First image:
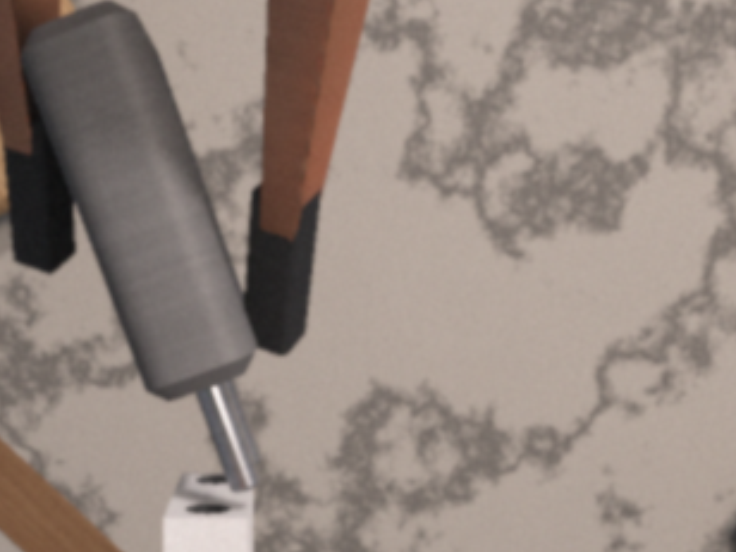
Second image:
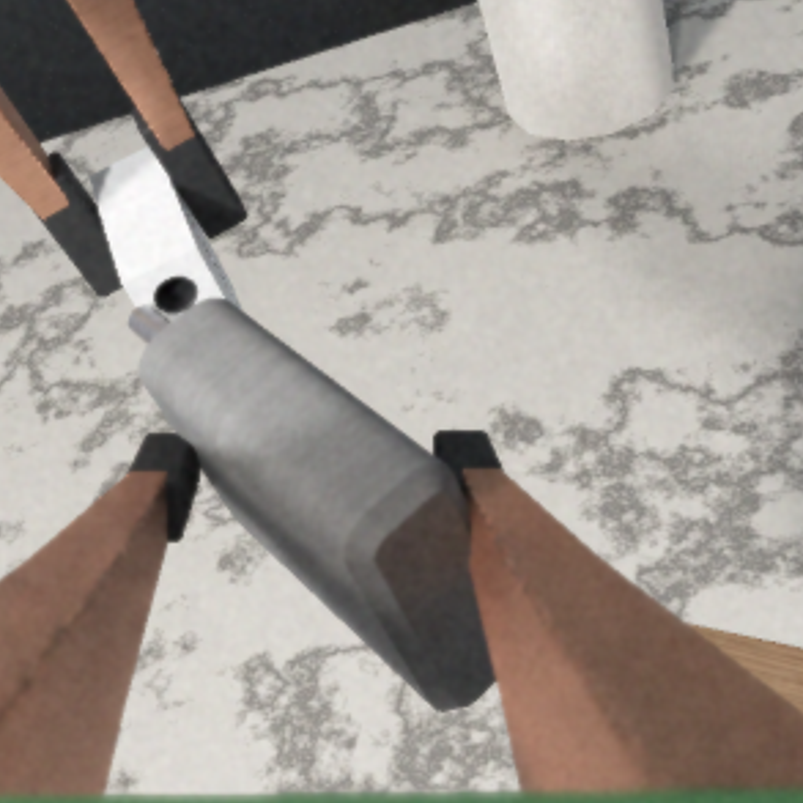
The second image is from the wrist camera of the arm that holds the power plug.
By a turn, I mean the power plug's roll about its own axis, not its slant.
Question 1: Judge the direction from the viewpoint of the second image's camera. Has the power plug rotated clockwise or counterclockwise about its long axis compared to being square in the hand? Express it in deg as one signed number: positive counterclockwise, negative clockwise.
+24
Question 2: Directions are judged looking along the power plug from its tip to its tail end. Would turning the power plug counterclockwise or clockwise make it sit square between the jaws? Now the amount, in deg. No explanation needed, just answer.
Counterclockwise, 24°
